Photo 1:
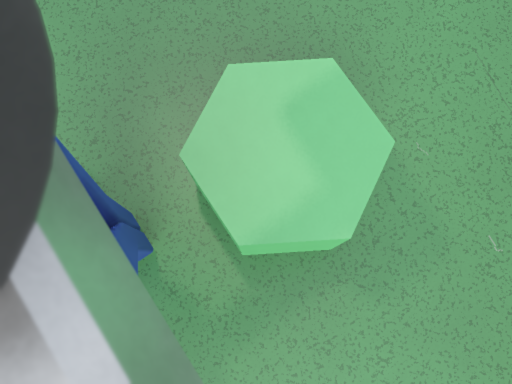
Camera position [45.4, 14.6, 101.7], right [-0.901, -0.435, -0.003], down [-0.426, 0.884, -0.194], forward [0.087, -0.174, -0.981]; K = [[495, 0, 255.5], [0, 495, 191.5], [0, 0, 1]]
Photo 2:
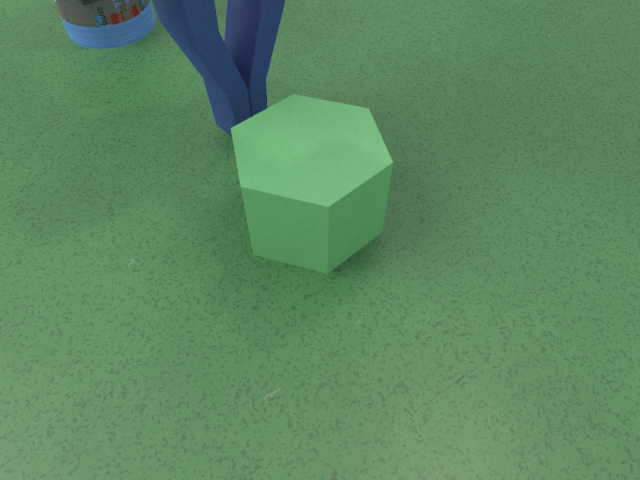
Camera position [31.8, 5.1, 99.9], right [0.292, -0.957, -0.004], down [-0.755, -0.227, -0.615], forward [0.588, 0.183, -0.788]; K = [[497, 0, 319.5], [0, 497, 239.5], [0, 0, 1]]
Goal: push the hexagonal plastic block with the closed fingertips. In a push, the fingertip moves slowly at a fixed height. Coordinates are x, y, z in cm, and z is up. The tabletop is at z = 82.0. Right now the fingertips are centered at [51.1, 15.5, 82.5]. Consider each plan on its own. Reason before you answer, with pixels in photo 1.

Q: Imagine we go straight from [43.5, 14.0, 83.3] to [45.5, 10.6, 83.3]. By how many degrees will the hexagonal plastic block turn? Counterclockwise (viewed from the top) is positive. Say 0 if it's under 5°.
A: Center of mass: [283, 164]
Path: [311, 298] to [302, 192]
Looking along the push, its line passes 0.7 cm right of the center of mass.
Pushing on the right turns it counterclockwise.
Answer: 26

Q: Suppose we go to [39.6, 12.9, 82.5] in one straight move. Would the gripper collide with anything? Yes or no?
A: Path of the gripper's tip: [115, 247] to [415, 318]
Height above the table: 0.5 cm to 0.5 cm
After 4.0 cm, a finger hits the hexagonal plastic block at [216, 210].
Answer: Yes

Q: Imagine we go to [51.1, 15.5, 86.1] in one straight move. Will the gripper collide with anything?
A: Path of the gripper's tip: [115, 247] to [84, 237]
Height above the table: 0.5 cm to 4.1 cm
Nothing is in the way.
Answer: No

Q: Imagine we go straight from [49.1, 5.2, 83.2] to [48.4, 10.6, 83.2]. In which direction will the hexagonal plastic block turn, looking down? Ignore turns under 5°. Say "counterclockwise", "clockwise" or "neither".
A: Center of mass: [283, 164]
Path: [276, 39] to [233, 160]
Looking along the push, its line passes 1.9 cm right of the center of mass.
Pushing on the right turns it counterclockwise.
Answer: counterclockwise

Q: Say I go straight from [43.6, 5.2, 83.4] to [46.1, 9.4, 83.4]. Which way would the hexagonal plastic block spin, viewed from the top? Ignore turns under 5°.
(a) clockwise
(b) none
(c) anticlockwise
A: Center of mass: [283, 164]
Path: [403, 91] to [300, 158]
The line of the push goes through the center of mass.
That leaves almost no lever to turn it.
Answer: b

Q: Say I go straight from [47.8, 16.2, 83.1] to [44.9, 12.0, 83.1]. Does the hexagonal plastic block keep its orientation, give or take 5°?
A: Center of mass: [283, 164]
Path: [179, 302] to [300, 233]
Looking along the push, its line passes 2.4 cm right of the center of mass.
Pushing on the right turns it counterclockwise.
Answer: No.
